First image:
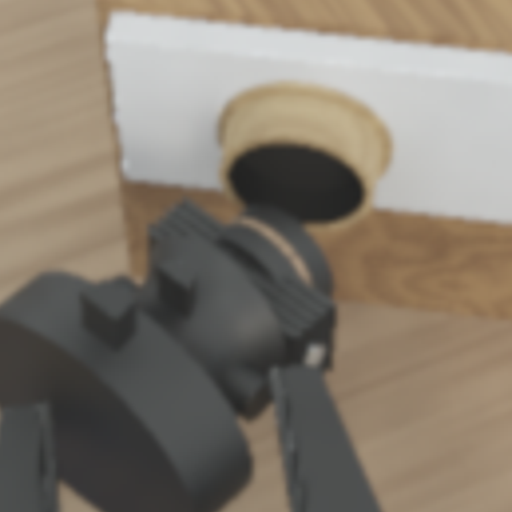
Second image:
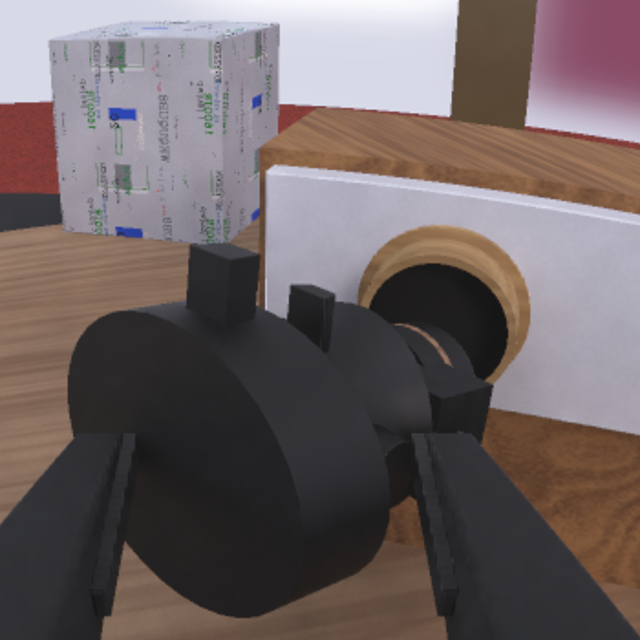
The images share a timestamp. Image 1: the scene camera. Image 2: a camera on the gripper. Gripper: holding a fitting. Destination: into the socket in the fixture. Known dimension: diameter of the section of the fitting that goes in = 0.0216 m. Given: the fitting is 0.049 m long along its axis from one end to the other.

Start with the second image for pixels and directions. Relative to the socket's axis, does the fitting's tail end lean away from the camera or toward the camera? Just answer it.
toward
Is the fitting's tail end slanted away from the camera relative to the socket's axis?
no
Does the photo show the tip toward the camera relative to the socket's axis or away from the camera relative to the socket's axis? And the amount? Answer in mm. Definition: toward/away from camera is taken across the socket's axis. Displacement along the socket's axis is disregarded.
away, 5 mm
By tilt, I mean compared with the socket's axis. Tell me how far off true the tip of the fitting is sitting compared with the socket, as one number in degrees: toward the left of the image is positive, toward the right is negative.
-34°
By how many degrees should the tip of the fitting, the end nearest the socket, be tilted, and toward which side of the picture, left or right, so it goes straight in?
34° to the left
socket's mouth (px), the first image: (296,185)
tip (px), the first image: (288,257)
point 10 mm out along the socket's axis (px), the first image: (287,234)
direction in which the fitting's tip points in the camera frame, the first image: [0.65, -0.49, 0.58]
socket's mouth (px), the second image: (436,330)
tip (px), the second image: (425,388)
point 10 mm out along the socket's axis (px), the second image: (428,356)
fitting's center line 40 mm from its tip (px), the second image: (223,444)
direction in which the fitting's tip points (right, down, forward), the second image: [0.76, -0.26, 0.60]
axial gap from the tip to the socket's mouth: 11 mm
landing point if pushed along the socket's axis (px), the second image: (435,357)
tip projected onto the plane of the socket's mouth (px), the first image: (298,202)
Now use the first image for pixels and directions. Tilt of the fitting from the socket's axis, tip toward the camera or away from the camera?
away
